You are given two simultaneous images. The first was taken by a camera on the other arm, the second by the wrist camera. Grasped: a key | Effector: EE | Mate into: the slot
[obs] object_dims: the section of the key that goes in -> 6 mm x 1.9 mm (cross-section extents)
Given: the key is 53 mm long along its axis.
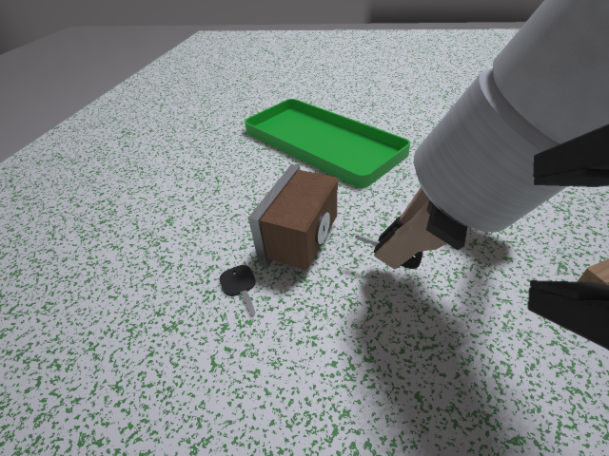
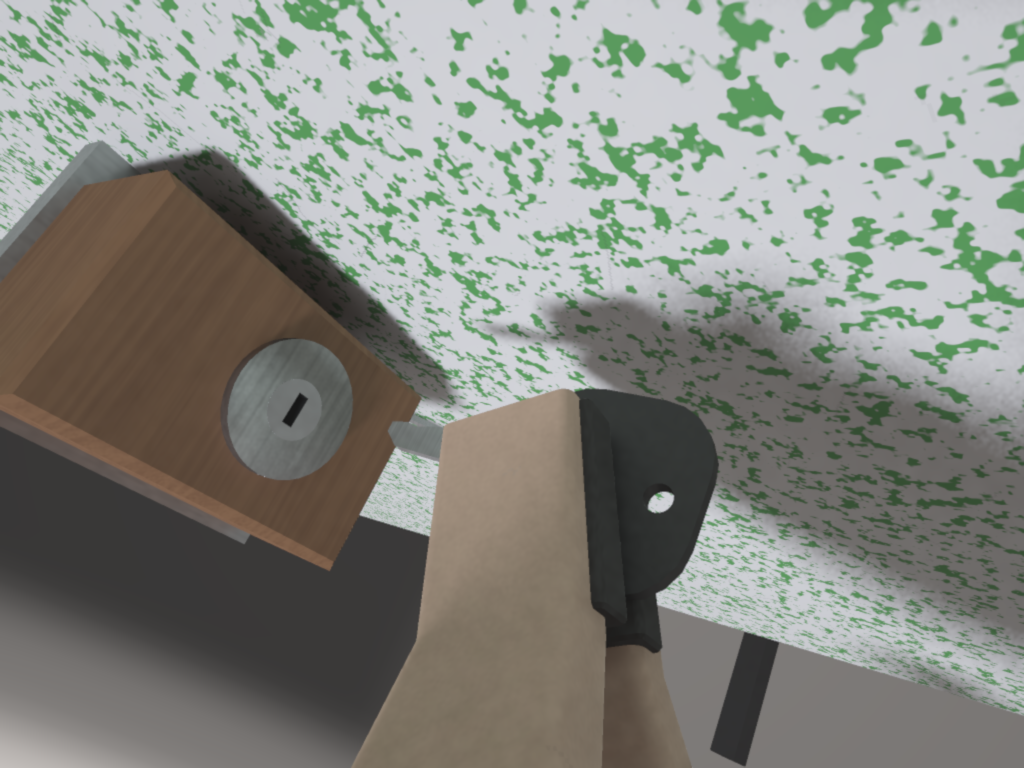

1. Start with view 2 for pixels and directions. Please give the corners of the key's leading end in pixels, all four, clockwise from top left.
x=392, y=421, x=398, y=426, x=393, y=435, x=387, y=430
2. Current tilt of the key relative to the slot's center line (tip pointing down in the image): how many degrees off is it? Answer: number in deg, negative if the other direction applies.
-2
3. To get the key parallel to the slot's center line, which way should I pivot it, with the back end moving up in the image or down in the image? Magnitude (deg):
2 deg up
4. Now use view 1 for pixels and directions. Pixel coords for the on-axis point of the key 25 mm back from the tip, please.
x=385, y=246
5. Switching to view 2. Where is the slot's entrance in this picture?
x=295, y=409
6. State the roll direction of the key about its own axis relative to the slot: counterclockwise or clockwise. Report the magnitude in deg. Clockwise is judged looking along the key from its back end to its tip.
0 deg
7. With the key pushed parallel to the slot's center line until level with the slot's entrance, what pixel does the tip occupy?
x=298, y=407
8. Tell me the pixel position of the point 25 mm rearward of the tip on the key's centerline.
x=515, y=462
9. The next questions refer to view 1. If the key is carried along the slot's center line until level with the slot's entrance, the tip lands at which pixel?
x=323, y=229
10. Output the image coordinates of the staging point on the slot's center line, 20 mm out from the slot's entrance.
x=346, y=234
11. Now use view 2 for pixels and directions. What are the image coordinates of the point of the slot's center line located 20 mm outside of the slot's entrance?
x=361, y=425
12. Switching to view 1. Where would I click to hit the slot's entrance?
x=324, y=228
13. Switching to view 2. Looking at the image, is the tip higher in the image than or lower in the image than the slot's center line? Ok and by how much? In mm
0.7 mm higher
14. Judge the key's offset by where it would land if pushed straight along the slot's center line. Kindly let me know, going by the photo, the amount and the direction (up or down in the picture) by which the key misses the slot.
Up, 0.7 mm
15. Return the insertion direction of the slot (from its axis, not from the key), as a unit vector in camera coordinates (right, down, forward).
[-0.78, -0.11, 0.62]
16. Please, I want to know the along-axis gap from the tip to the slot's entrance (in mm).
27.5
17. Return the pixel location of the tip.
x=393, y=428
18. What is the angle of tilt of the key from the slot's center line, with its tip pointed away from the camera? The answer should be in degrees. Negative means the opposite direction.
-5
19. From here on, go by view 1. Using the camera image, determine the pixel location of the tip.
x=355, y=237
